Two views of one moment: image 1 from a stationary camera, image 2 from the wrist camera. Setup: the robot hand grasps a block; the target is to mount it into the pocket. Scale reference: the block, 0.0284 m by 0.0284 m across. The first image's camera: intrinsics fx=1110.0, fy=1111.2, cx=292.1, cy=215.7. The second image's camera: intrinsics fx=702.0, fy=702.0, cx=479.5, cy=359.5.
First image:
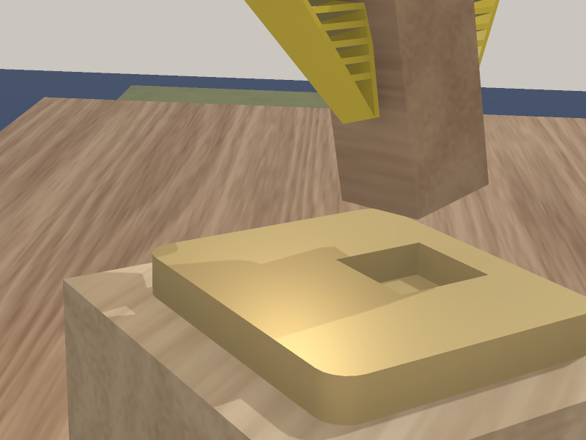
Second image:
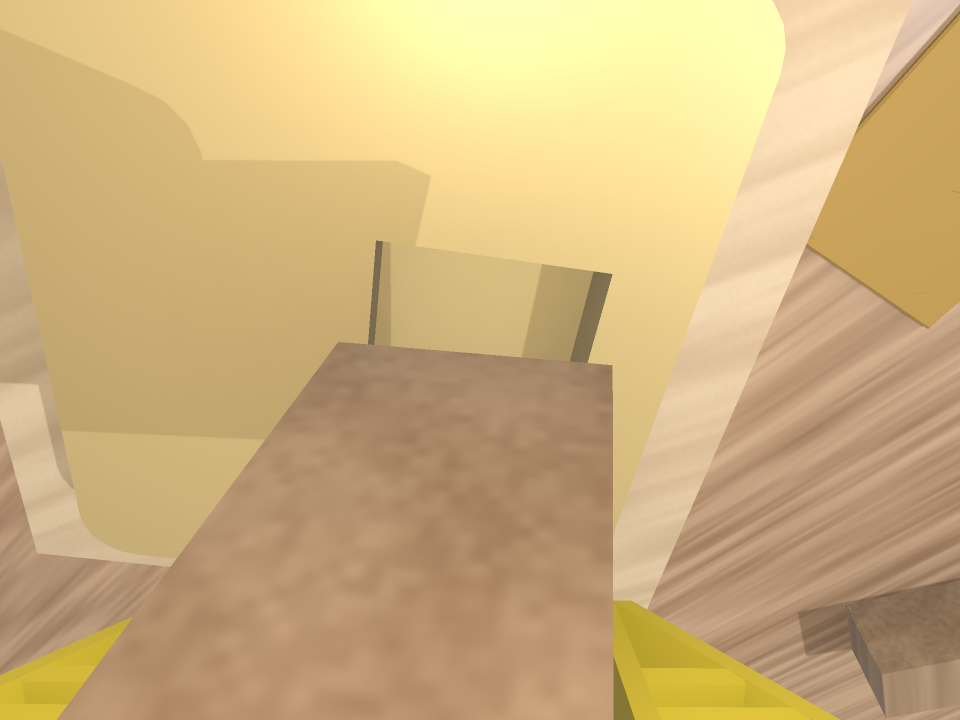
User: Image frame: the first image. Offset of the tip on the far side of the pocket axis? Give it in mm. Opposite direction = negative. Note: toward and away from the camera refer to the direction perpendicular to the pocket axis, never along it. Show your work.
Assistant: The first image: tip at [415, 192], pocket at [411, 267]
The second image: tip at [471, 464], pocket at [478, 357]
Let g be the gap along the axis, d the offset away from the first image's camera, and s the offset to the right in the first image
s ≈ -0.3 mm
In the first image it looks 20.4 mm out along the axis: 0.94 g + 0.35 d = 20.4
In the second image it looks 12.0 mm out along the axis: 0.54 g - 0.56 d + 0.62 s = 12.0
Solving: g = 21.9 mm, d = -0.6 mm
Answer: -0.6
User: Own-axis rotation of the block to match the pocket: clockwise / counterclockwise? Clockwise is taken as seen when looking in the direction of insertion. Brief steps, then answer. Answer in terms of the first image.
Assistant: Across its tip, its midline runs from [378, 184] to [454, 201]
Matched to the pocket, that would run from [383, 182] to [448, 204]
So it's rolled about 9° counterclockwise
Answer: clockwise
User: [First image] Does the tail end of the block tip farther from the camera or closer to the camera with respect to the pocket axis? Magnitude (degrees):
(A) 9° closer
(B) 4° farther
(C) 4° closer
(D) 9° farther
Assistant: C
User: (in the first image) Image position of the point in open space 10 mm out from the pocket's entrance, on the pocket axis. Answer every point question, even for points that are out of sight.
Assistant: [413, 233]
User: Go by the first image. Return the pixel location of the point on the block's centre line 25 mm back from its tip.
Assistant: [405, 105]
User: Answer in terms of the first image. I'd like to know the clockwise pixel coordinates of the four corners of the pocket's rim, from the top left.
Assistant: [335, 259], [419, 242], [488, 274], [401, 295]
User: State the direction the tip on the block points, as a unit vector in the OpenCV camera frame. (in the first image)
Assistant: [0.14, 0.92, 0.36]
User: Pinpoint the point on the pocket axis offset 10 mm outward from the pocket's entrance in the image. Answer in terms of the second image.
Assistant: [477, 399]
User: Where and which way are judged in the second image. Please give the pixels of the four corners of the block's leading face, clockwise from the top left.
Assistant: [338, 341], [612, 364], [589, 572], [359, 543]
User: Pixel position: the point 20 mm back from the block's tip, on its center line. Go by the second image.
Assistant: [432, 602]
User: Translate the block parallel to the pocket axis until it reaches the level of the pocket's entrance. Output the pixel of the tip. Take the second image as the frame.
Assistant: [473, 358]
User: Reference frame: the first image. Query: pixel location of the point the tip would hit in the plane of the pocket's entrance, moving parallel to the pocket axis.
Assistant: [410, 267]
